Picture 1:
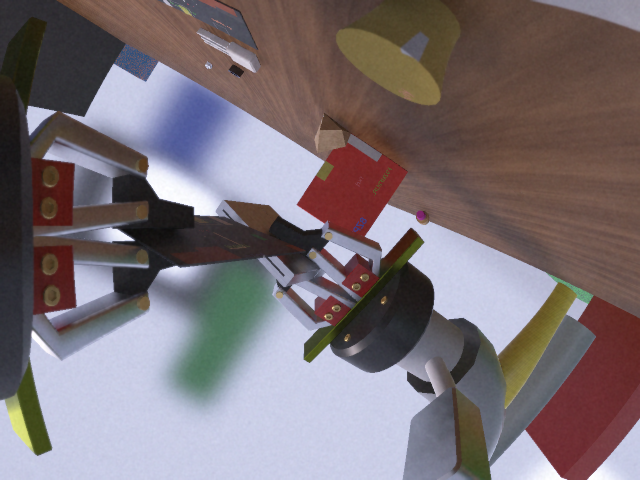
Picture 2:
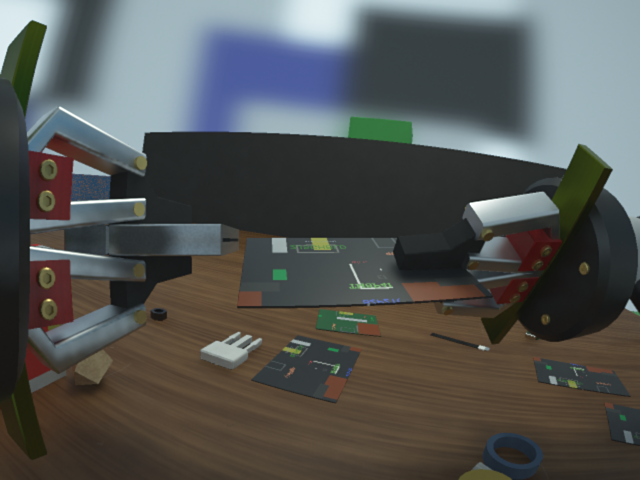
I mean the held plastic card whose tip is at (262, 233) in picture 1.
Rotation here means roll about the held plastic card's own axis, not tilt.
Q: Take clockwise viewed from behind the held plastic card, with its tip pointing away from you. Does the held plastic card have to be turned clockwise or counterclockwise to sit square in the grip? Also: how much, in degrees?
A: 20.0° counterclockwise
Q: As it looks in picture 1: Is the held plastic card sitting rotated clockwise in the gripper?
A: yes
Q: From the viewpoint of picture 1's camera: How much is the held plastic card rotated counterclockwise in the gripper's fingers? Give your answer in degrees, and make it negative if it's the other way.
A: -20.0
